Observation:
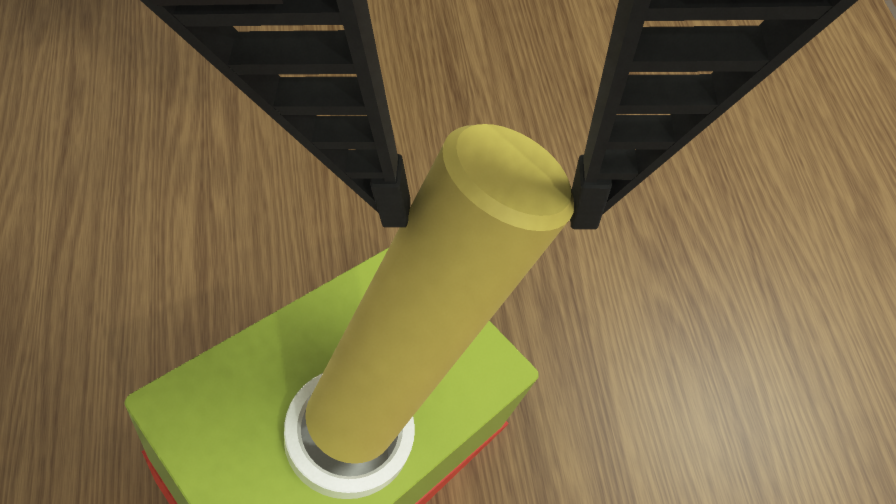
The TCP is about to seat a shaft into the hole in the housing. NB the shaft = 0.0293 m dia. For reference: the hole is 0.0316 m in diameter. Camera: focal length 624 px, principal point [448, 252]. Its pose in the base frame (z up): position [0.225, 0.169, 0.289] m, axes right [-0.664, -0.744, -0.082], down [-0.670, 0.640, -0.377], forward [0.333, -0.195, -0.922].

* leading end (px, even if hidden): [349, 421]
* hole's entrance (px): [351, 425]
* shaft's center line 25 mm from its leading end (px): [374, 382]
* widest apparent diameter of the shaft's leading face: 79 px
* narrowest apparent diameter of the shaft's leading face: 71 px
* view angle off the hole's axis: 22 degrees
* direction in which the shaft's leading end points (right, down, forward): [-0.39, 0.62, 0.67]
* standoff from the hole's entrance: 4.4 mm
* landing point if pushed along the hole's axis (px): [348, 426]
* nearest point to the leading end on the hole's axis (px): [352, 420]

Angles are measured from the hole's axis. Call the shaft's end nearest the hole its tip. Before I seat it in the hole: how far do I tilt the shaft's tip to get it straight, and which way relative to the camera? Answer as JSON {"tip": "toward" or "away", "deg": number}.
{"tip": "away", "deg": 6}

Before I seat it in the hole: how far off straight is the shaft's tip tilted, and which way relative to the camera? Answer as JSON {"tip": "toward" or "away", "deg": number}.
{"tip": "toward", "deg": 6}

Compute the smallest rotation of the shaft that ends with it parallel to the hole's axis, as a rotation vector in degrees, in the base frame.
[-11, 4, 2]

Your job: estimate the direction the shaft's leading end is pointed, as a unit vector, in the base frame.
[0.07, 0.56, -0.82]

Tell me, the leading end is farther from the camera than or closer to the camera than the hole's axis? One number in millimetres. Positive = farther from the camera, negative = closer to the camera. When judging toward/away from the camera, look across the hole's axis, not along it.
-0.3

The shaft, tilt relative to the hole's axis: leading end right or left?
left

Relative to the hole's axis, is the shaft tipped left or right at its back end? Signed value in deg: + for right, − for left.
10

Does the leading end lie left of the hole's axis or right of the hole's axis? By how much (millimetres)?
0.8 mm left

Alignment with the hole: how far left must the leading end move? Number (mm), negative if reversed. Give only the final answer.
-0.8
